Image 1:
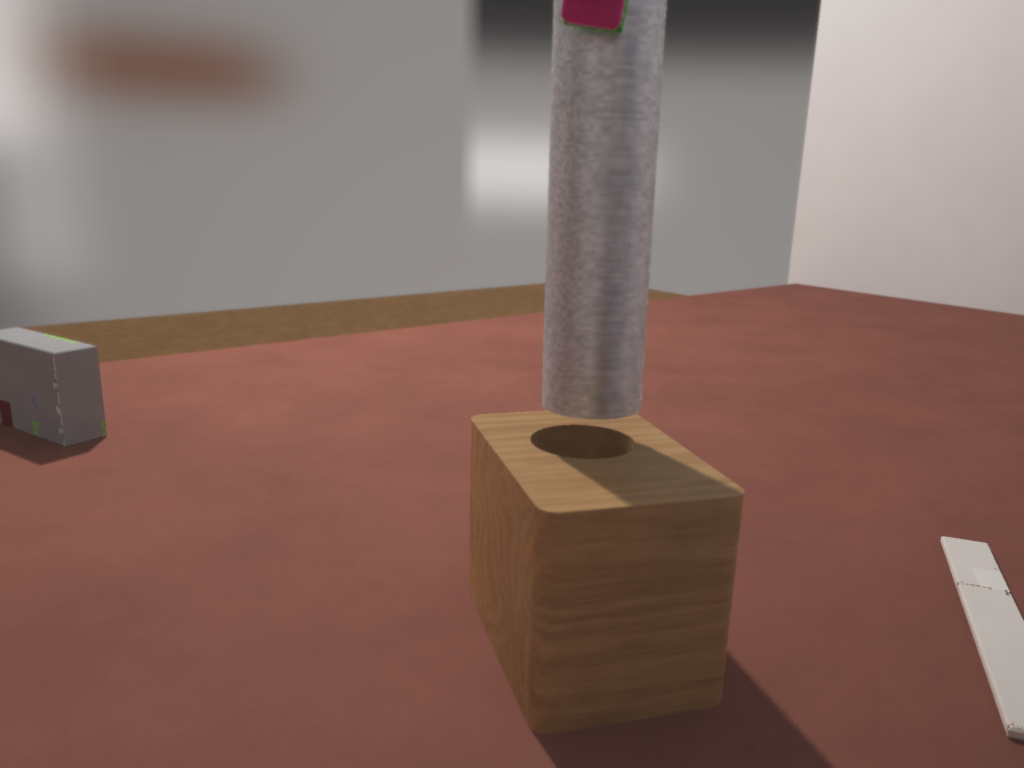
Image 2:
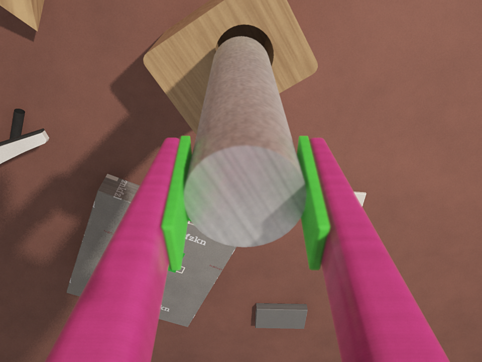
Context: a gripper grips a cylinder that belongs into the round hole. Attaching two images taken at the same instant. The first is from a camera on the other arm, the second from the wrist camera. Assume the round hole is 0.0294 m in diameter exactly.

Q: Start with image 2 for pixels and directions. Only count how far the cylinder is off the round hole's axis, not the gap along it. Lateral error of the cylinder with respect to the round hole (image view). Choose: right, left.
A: Left
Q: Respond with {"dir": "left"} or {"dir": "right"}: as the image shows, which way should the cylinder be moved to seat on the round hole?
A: {"dir": "right"}
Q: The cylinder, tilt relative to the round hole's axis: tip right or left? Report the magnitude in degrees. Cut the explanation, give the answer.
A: 0°
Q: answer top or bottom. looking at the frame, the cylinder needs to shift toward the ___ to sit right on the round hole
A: top
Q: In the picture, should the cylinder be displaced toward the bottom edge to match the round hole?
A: No
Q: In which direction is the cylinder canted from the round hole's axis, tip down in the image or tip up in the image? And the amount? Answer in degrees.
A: Down, 1°
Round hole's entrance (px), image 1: (582, 440)
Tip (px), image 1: (591, 405)
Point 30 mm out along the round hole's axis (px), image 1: (588, 335)
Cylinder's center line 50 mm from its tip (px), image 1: (599, 218)
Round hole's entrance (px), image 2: (244, 56)
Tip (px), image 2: (241, 66)
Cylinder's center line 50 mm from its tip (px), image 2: (242, 103)
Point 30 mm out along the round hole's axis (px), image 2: (244, 73)
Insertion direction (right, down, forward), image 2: [0.00, -0.54, 0.84]
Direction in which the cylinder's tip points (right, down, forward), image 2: [-0.01, -0.53, 0.85]
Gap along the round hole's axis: 1.10 cm
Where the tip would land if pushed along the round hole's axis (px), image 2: (241, 60)
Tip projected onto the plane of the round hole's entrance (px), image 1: (589, 443)
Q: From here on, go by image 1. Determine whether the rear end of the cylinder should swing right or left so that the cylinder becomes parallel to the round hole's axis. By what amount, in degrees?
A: Right, 1°
